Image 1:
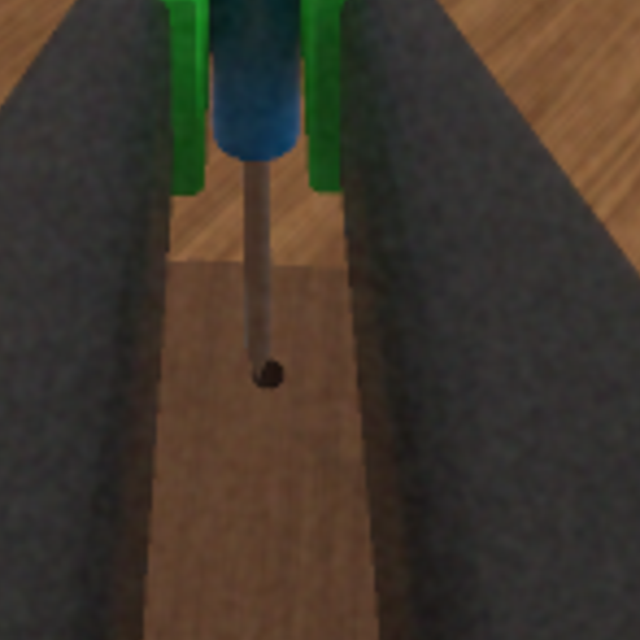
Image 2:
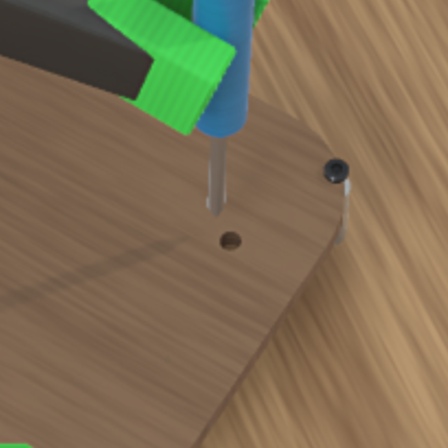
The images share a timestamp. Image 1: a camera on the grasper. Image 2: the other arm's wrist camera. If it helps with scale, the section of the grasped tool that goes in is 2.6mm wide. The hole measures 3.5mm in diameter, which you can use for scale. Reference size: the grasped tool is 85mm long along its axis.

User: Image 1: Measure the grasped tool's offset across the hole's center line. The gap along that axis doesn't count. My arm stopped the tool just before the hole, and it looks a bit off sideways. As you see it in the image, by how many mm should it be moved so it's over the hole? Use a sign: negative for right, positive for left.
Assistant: -1.0 mm
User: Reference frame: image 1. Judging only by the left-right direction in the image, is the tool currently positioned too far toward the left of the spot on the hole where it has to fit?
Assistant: Yes
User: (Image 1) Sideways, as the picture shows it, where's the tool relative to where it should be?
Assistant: Too far left
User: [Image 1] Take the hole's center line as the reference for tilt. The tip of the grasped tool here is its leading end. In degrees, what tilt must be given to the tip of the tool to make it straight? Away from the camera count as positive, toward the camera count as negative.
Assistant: +2°
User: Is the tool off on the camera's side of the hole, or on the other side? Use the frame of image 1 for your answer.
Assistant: the camera's side
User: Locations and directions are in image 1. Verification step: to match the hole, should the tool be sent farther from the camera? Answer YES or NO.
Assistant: YES
